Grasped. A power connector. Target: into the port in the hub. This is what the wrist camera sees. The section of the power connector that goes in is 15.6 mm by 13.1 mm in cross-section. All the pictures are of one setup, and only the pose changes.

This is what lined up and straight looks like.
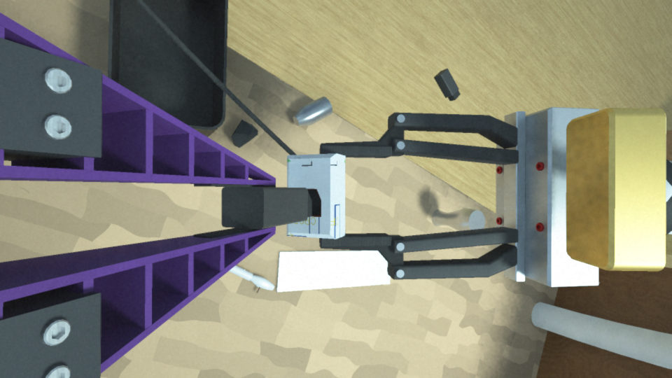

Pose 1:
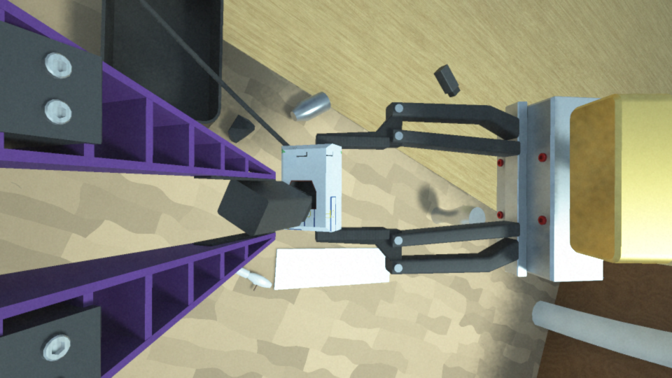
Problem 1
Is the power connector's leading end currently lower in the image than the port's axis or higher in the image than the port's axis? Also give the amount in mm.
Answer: Lower, 4.2 mm
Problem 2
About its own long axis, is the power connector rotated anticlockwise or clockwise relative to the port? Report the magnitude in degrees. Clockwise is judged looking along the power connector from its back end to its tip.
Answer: Clockwise, 27°
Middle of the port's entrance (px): (301, 194)

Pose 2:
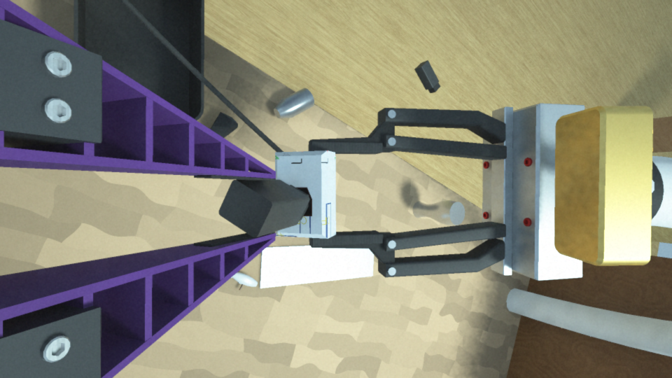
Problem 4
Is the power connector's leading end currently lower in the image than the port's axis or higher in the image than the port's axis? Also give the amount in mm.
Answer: Higher, 0.3 mm
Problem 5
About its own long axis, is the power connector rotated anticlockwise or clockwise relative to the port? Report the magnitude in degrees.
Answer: Clockwise, 29°
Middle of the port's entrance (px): (296, 201)
